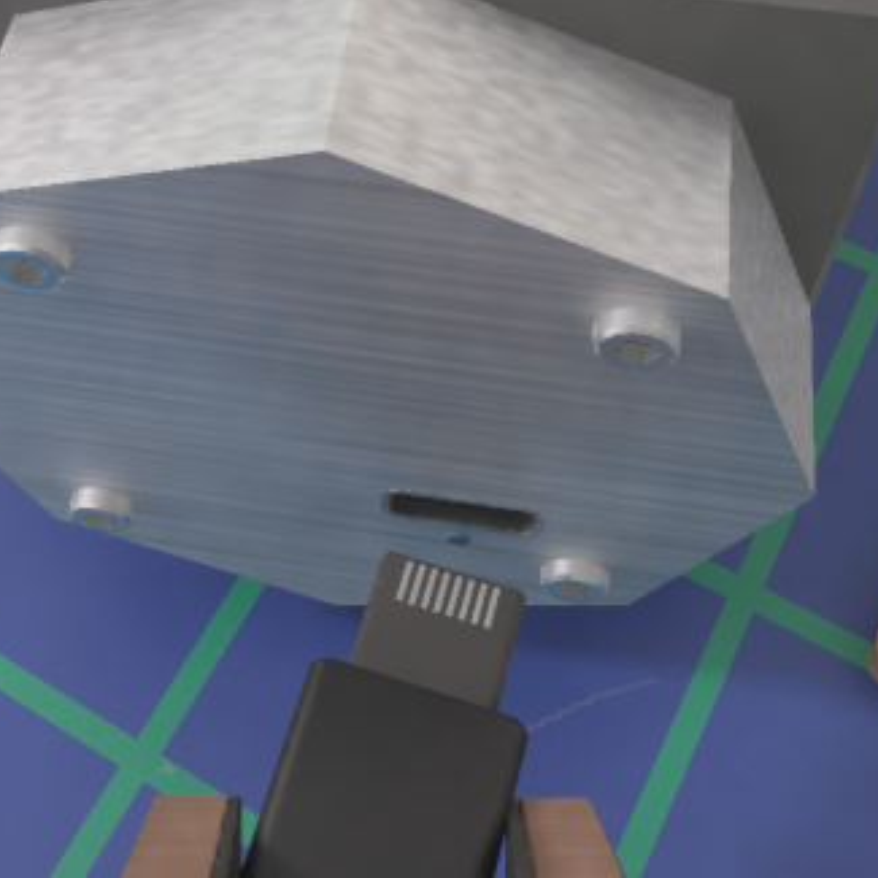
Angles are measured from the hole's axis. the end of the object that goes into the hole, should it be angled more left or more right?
left
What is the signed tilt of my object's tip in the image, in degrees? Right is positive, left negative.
9°
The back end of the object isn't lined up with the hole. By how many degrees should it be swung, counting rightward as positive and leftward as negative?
+9°
